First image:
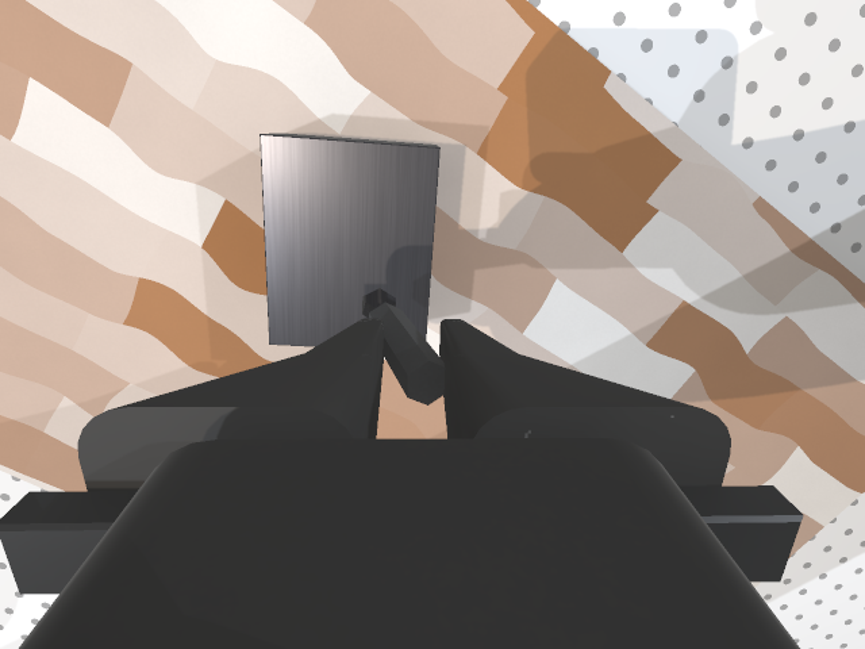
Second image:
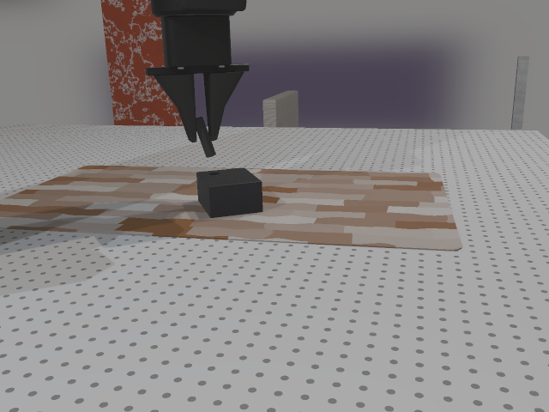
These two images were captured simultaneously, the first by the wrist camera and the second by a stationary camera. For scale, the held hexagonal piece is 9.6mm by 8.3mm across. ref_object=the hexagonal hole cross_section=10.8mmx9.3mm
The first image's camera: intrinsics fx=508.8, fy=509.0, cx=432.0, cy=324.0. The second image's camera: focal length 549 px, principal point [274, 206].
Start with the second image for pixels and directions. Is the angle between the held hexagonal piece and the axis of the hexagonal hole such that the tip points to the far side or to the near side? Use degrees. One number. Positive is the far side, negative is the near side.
3

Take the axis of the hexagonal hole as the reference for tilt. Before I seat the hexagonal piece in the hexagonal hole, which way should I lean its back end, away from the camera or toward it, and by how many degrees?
Away from the camera, by 3 degrees.

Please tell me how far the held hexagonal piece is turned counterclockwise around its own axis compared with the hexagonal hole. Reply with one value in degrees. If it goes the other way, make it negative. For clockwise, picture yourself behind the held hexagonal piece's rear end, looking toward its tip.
3

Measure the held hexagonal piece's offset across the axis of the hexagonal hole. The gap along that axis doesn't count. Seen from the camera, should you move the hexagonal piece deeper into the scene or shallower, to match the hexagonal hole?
Deeper

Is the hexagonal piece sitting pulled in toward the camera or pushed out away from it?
Pulled in toward the camera, 3 mm.

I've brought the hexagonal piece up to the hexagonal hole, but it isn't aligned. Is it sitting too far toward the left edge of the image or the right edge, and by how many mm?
The left edge, 2 mm

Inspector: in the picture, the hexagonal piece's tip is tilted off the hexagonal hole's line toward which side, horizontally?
Right

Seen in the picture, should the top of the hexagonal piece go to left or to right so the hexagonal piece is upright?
right
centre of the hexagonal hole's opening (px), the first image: [379, 306]
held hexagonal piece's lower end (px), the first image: [385, 320]
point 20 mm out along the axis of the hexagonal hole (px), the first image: [374, 332]
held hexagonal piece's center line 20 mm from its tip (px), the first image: [407, 352]
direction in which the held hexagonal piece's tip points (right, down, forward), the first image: [-0.32, -0.35, 0.88]
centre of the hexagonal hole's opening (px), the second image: [214, 173]
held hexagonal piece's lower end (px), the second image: [211, 155]
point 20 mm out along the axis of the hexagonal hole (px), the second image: [213, 151]
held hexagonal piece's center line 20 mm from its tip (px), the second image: [203, 134]
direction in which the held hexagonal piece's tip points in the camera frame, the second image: [0.29, 0.89, 0.36]
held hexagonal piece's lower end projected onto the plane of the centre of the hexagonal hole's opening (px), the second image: [212, 174]
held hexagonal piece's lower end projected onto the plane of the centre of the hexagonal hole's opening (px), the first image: [388, 299]
